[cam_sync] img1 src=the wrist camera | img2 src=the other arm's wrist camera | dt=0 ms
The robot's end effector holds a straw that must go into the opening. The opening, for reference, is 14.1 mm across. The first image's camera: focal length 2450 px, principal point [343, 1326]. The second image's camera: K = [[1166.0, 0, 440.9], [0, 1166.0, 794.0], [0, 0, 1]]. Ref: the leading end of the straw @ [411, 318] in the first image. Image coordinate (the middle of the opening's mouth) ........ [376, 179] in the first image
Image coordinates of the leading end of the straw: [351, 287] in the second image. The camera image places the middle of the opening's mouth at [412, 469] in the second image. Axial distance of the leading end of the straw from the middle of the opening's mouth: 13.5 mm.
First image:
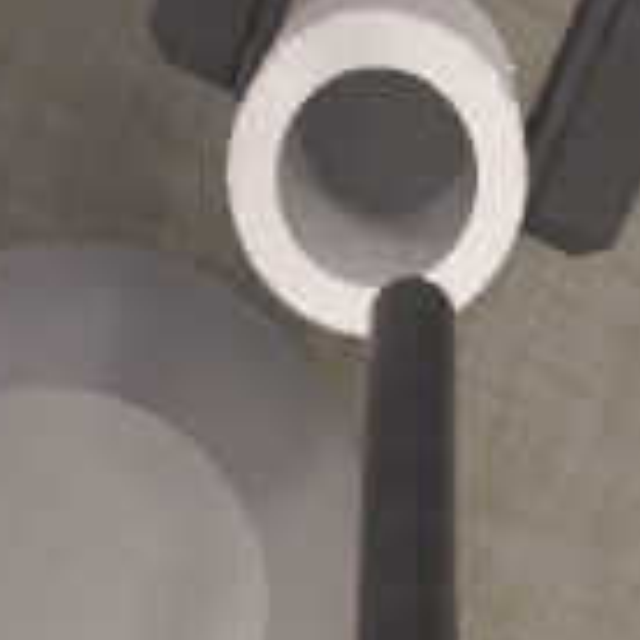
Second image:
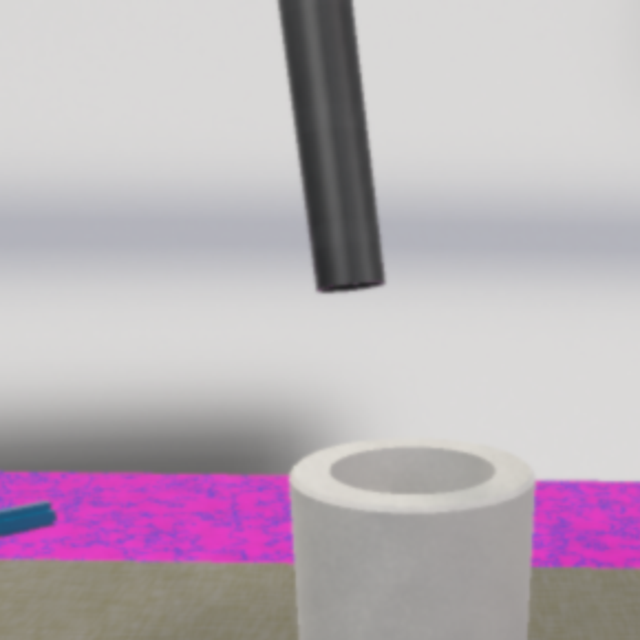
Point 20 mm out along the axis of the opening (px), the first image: [367, 231]
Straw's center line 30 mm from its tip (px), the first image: [408, 569]
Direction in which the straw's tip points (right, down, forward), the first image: [0.03, -0.75, 0.66]
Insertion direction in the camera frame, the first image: [0.04, -0.55, 0.83]
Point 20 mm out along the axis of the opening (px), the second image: [411, 205]
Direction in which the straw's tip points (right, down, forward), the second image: [0.11, 0.95, 0.30]
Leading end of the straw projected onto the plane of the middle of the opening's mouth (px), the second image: [356, 453]
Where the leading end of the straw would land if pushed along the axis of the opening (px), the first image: [415, 278]

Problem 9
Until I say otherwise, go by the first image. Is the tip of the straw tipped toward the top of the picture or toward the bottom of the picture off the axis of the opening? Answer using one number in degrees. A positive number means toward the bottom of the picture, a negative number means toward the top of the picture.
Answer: -15

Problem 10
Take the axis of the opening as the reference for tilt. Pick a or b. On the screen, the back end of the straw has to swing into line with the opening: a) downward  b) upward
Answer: b

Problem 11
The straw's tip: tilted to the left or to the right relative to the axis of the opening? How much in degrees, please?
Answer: Left, 1°

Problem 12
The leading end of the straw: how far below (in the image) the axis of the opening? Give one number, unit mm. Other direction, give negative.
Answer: 6.4

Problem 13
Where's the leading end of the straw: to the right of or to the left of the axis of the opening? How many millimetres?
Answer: Right, 2.8 mm

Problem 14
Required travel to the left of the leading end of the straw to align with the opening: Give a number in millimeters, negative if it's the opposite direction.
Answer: 2.8

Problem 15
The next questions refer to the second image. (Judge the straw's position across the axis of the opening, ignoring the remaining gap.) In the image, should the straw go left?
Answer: No
